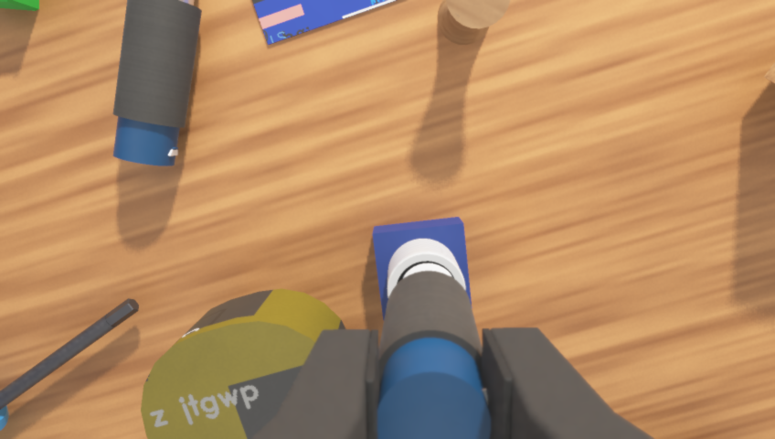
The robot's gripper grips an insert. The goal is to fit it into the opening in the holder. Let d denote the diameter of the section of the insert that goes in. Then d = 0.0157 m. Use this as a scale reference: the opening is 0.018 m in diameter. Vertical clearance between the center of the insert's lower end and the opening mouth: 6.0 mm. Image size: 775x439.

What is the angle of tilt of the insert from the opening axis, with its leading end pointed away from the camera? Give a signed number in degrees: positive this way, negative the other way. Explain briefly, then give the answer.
If it were straight, the insert would be seen about 18° from end-on
It's seen about 19° from end-on
Its tail end leans 19 - 18 = 1° further from the camera, so its leading end points nearer to the camera
Final answer: -1
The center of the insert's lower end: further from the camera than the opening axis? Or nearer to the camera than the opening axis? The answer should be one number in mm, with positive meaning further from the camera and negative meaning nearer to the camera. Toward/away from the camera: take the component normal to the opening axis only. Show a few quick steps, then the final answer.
Leading end at (427, 290), opening at (426, 290)
Gap along the axis ≈ 6.0 mm
Pushed straight in, it lands at (426, 283)
Its miss has a component of 6.7 px nearer to the camera
Scale that way ≈ 3.31 px/mm
Offset = 6.7 / 3.31 = 2.0 mm
Final answer: -2.0
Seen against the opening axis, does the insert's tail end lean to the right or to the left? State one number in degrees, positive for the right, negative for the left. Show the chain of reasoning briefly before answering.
Leading end at (427, 290)
50 mm back along its center line: (431, 376)
If it were straight, that would be at (444, 369)
The difference has a component of 14.5 px to the left
At about 5.34 px/mm, that's 14.5 / 5.34 = 2.7 mm
Its tail end leans asin(2.7 / 50) = 3° that way, so its leading end points to the right
Final answer: -3
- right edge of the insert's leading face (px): (454, 285)
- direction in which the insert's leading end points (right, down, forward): [0.06, -0.19, 0.98]
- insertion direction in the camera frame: [0.01, -0.16, 0.99]
